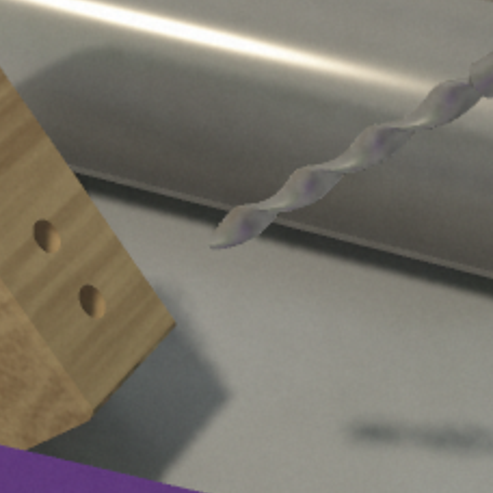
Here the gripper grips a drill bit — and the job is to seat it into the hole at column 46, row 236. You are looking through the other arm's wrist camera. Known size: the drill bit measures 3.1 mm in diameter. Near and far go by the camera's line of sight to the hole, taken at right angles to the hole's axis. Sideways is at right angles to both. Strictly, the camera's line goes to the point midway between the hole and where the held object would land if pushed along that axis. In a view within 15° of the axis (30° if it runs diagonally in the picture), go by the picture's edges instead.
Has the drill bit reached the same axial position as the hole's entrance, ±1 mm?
No
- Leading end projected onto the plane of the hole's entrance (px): (93, 302)
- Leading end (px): (216, 238)
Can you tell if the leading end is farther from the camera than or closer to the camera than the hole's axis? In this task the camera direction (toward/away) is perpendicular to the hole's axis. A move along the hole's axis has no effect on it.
Farther
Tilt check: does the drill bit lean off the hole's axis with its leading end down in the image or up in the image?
Down
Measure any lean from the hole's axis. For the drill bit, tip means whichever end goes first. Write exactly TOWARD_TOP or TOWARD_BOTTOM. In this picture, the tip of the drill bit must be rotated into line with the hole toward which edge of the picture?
TOWARD_TOP
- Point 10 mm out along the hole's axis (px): (123, 194)
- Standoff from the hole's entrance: 15.6 mm
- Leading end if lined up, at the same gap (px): (168, 169)
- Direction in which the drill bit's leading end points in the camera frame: [-0.64, 0.35, 0.69]
